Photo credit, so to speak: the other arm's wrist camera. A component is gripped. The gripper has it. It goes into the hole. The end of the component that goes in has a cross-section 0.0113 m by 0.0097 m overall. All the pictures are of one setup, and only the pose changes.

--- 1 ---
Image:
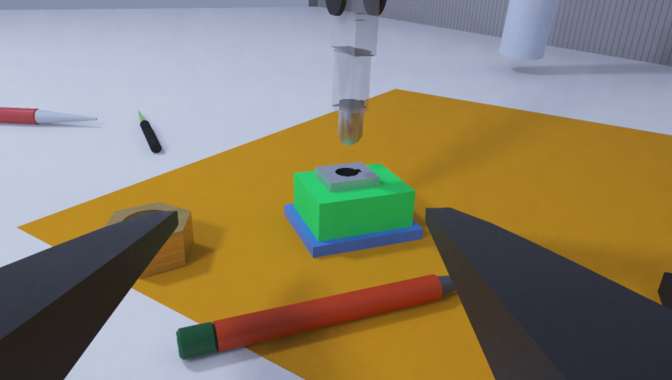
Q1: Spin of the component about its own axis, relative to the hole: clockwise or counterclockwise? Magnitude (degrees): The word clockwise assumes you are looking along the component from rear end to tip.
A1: 0°

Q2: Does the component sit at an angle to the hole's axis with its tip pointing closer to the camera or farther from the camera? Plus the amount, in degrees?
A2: 0°

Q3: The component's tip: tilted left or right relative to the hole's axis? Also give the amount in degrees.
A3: 0°

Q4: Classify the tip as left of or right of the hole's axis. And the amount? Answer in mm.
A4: 0.0 mm

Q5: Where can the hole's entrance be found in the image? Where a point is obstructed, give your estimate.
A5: (346, 172)

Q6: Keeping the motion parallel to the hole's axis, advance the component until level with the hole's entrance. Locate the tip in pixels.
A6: (346, 172)

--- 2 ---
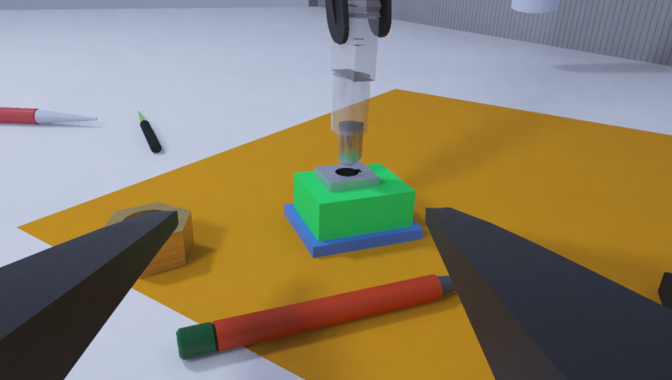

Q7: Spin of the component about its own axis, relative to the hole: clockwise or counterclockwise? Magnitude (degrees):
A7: 0°

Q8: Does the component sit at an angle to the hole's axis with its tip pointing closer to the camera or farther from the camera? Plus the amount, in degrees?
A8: 0°

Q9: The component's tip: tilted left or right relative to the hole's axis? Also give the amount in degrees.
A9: 0°

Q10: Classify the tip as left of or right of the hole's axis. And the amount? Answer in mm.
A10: right, 0.2 mm

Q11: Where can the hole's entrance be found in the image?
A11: (346, 172)

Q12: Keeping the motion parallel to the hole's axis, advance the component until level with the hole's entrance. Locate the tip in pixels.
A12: (347, 172)

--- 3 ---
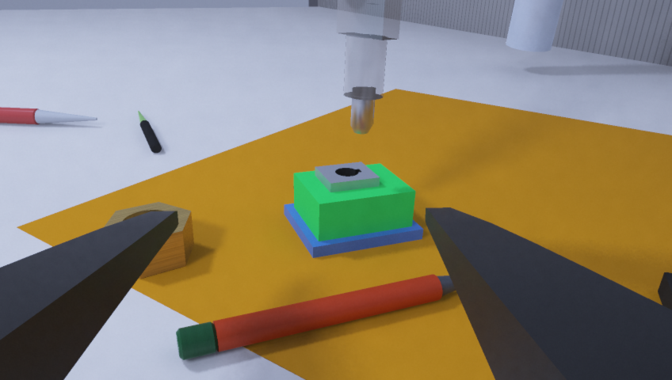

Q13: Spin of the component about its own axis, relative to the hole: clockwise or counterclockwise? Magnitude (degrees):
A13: counterclockwise, 20°

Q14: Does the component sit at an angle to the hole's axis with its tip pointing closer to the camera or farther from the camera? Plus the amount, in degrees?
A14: closer, 1°

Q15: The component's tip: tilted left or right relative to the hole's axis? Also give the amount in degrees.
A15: 0°

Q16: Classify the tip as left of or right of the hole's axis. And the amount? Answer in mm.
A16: right, 5.5 mm

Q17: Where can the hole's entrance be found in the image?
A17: (346, 172)

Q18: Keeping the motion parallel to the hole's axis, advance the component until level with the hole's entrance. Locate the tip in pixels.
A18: (358, 176)

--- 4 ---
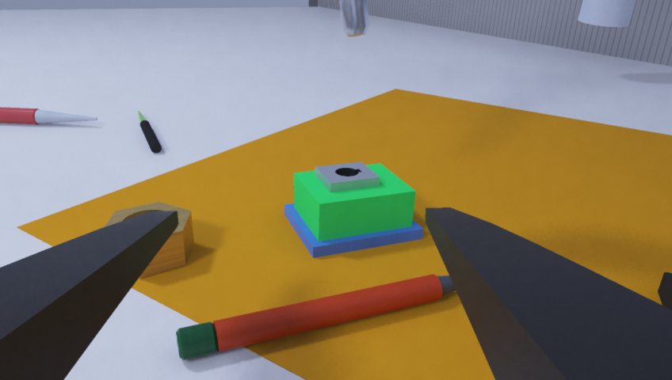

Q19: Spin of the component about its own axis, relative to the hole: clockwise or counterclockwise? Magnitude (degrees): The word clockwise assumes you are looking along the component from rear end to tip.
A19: clockwise, 12°

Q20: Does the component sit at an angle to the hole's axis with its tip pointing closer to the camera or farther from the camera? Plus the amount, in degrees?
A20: closer, 15°

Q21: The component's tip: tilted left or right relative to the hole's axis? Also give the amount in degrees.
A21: right, 10°

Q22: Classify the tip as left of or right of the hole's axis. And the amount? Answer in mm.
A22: right, 0.9 mm

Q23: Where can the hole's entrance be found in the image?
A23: (346, 172)

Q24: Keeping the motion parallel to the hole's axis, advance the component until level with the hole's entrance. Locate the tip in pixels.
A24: (348, 173)

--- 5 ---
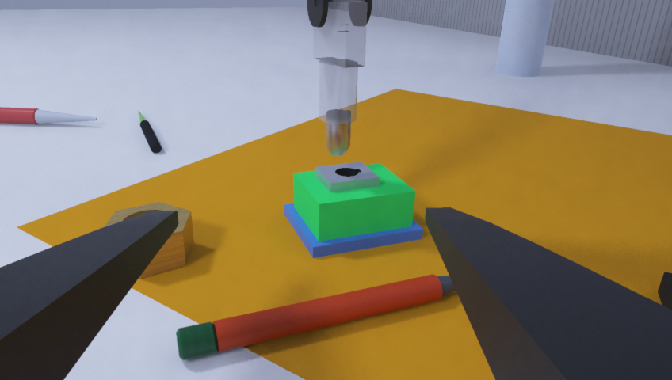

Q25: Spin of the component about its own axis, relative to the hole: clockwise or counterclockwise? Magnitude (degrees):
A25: counterclockwise, 9°

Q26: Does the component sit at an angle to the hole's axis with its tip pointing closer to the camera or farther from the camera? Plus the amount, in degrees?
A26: 0°

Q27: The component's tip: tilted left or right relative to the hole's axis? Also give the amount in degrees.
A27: right, 1°

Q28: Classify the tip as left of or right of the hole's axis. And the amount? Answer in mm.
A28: left, 5.0 mm

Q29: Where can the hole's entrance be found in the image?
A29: (346, 172)

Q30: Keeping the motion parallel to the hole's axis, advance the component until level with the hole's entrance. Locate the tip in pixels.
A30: (336, 173)
